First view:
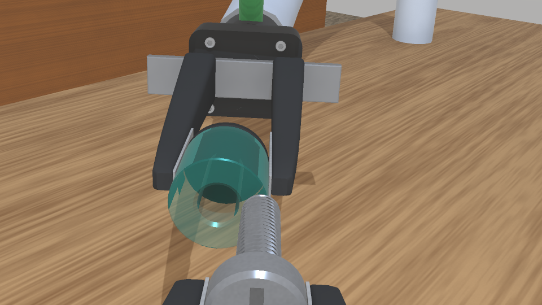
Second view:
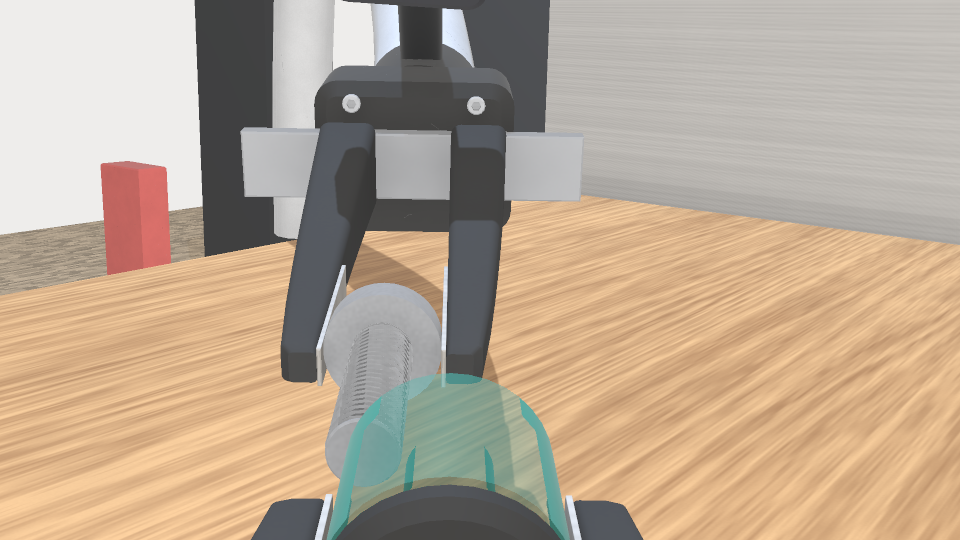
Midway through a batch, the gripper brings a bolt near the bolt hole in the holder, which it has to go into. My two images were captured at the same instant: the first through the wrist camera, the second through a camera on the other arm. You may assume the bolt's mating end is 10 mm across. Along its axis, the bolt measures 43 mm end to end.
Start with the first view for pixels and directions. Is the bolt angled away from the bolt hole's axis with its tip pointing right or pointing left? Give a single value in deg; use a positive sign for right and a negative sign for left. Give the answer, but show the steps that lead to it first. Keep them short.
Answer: Tip at (260, 211)
30 mm back along its center line: (257, 278)
If it were straight, that would be at (257, 278)
The difference has a component of 0.0 px right
At about 4.96 px/mm, that's 0.0 / 4.96 = 0.0 mm
Its tail end leans asin(0.0 / 30) = 0° that way
Final answer: 0
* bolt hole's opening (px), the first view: (217, 205)
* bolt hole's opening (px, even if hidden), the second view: (449, 468)
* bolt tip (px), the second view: (362, 454)
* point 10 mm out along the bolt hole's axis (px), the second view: (450, 432)
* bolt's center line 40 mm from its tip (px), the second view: (384, 340)
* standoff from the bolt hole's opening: 2.9 mm
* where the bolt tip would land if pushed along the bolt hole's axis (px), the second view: (360, 465)
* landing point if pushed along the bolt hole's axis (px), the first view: (260, 206)
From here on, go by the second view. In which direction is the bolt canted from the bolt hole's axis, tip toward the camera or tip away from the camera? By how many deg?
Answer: 0 degrees
